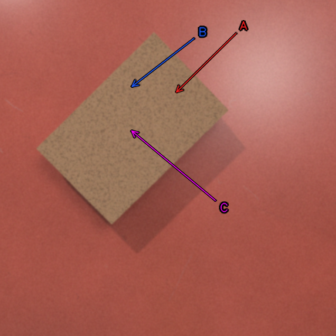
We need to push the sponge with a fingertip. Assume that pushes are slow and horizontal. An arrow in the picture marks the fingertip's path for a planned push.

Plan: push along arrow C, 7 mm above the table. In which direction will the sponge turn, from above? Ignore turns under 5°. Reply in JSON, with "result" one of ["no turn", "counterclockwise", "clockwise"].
{"result": "no turn"}

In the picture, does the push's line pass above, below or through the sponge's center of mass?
Through it

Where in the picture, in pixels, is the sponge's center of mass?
(133, 131)

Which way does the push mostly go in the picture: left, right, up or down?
left

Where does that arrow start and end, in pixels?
From (215, 200) to (131, 131)
